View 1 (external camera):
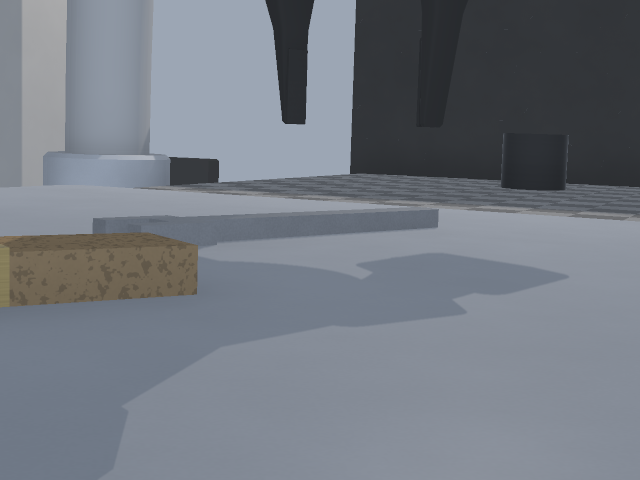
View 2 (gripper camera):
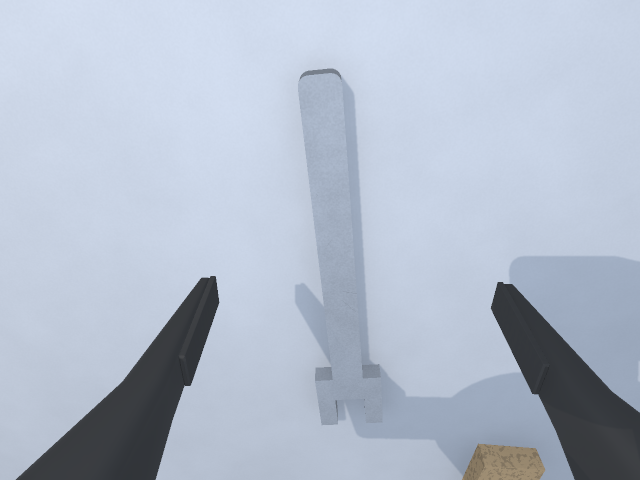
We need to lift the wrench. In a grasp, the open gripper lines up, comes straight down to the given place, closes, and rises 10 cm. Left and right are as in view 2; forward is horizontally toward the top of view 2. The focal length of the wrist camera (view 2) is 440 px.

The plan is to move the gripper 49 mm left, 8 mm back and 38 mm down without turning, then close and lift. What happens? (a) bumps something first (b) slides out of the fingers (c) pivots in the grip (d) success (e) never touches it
a

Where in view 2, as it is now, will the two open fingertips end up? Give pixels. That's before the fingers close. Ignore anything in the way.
[114, 244] and [327, 249]

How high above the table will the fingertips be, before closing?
5 mm

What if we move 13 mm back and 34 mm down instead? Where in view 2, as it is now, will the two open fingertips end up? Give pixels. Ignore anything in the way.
[241, 263] and [457, 267]

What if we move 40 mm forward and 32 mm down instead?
[225, 123] and [486, 127]
